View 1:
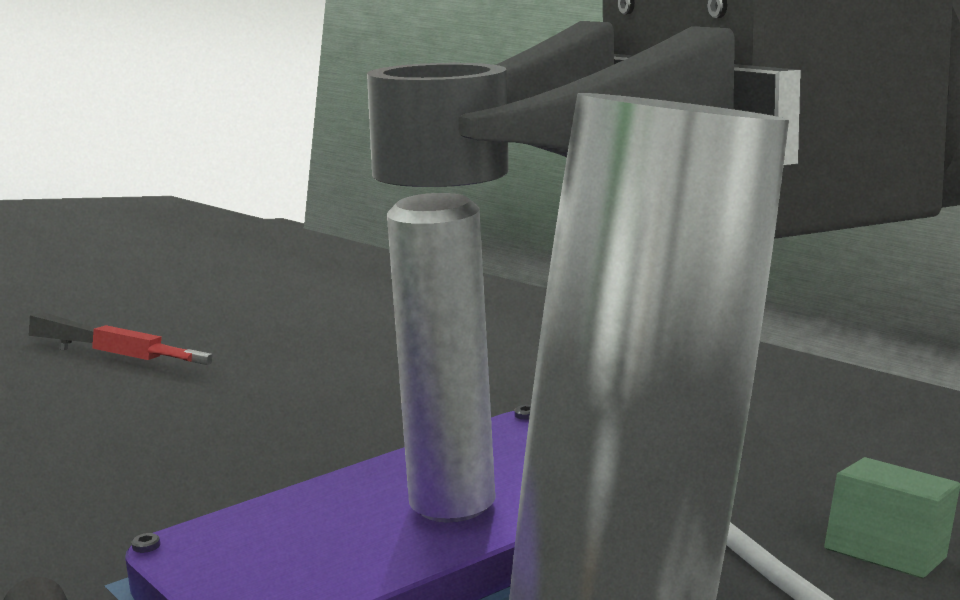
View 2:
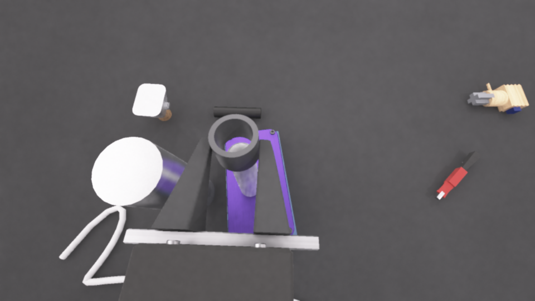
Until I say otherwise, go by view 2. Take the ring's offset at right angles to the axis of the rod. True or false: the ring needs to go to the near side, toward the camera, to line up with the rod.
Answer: False
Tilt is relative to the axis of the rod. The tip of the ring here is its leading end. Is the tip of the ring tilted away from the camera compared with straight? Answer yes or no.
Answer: yes
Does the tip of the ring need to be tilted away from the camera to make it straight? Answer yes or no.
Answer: no
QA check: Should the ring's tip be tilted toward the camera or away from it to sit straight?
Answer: The tip should be tilted 3° toward the camera.
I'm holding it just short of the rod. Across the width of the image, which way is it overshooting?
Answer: To the left.
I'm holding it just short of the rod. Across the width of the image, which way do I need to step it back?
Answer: To the right.
